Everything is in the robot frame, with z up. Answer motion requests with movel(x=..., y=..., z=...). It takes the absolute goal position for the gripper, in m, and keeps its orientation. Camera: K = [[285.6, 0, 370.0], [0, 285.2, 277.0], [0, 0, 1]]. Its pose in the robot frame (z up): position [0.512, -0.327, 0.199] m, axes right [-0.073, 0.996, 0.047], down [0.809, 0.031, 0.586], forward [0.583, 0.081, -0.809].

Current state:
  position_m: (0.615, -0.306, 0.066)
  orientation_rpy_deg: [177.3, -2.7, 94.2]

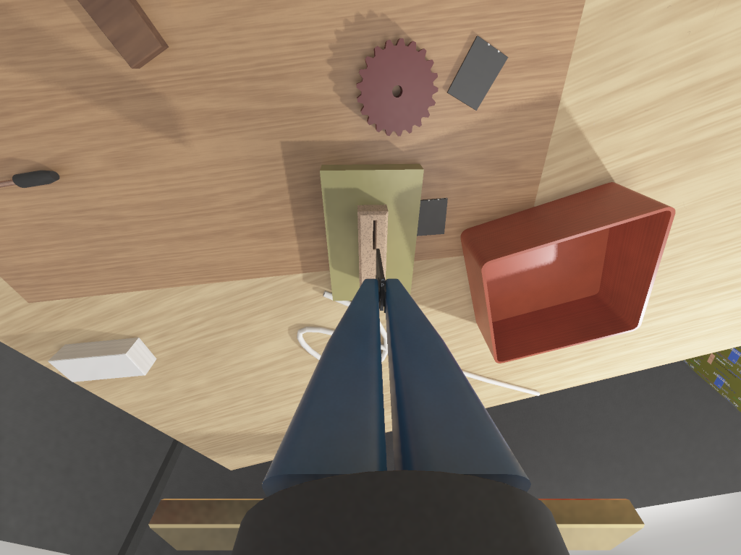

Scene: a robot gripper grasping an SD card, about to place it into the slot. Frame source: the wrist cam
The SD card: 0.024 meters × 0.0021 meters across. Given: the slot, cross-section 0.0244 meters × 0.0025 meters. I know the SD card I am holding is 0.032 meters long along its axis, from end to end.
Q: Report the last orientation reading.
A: [177.3, -2.7, 94.2]
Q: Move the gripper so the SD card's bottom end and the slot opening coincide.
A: movel(x=0.613, y=-0.306, z=0.030)
